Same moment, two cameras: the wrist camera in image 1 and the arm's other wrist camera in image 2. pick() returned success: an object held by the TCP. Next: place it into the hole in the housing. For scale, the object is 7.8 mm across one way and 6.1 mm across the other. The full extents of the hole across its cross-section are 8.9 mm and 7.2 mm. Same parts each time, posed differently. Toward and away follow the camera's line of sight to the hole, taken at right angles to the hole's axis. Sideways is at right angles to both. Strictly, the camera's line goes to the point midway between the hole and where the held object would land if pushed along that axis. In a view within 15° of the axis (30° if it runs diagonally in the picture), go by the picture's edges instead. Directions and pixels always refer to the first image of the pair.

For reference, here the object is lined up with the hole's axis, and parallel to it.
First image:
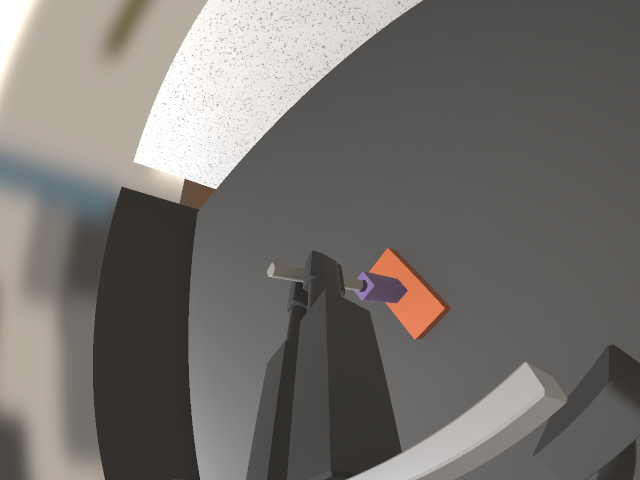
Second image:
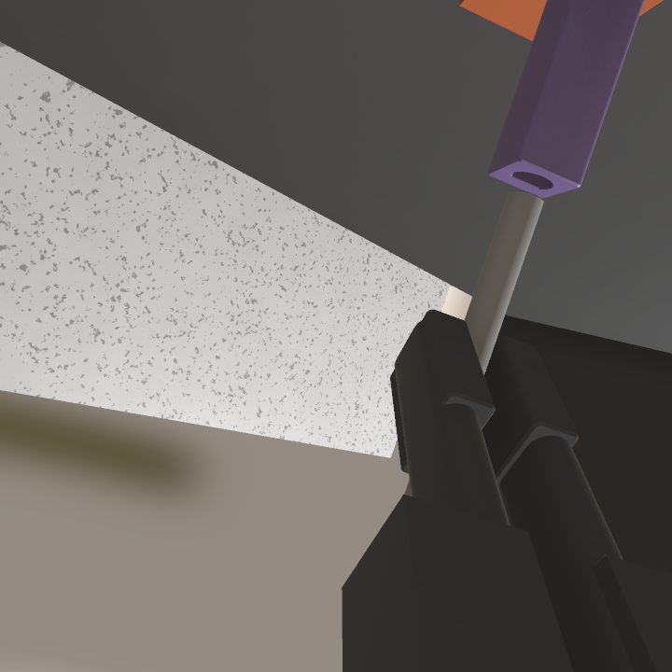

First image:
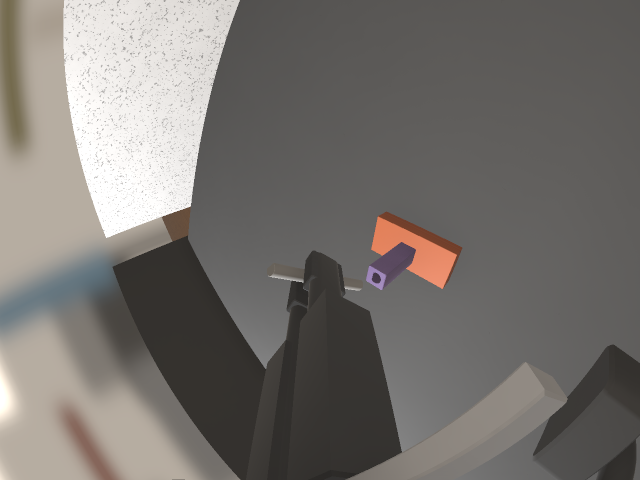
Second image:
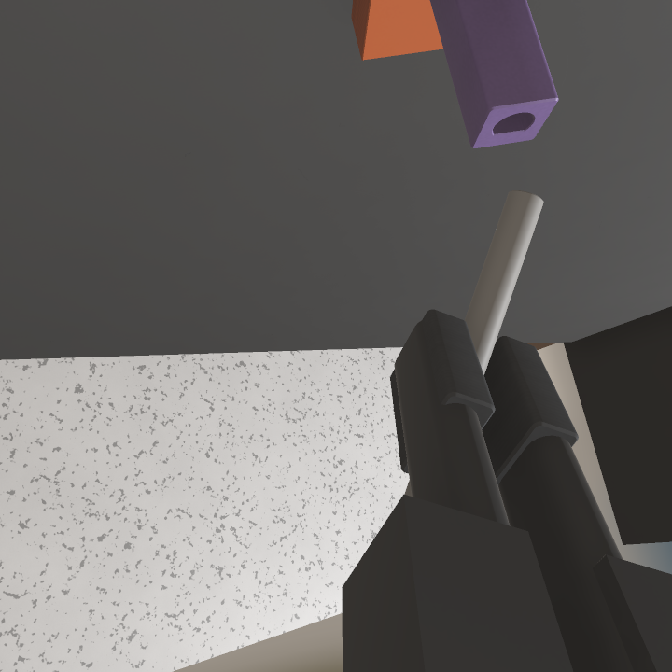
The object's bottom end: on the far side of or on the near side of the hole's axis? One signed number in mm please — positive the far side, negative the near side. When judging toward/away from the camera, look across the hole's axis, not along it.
2
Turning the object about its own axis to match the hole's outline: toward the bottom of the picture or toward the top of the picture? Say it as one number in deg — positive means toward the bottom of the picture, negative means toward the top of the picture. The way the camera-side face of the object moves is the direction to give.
-29.9
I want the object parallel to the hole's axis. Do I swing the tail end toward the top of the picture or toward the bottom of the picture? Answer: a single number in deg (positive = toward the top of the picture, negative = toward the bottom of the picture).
-27.1
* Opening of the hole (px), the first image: (375, 277)

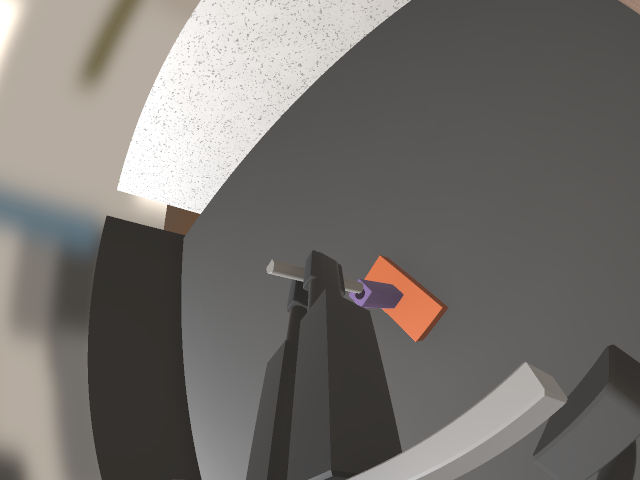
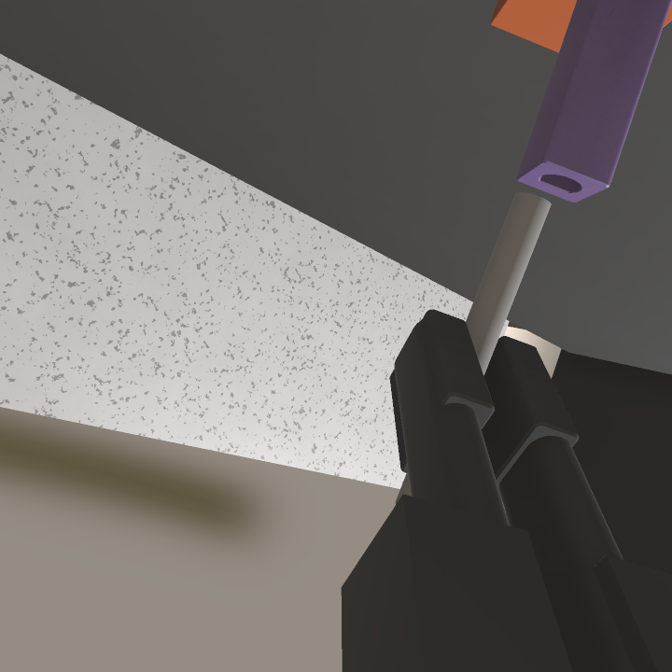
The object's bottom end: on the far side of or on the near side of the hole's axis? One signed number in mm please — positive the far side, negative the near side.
-3
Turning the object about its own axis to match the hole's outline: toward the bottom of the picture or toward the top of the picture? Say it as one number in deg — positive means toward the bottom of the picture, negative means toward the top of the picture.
-6.5
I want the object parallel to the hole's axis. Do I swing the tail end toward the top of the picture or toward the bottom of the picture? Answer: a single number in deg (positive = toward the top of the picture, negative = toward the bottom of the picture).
-3.3
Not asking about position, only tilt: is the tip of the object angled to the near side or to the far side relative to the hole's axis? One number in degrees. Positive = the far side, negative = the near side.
-3.0
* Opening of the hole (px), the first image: (359, 293)
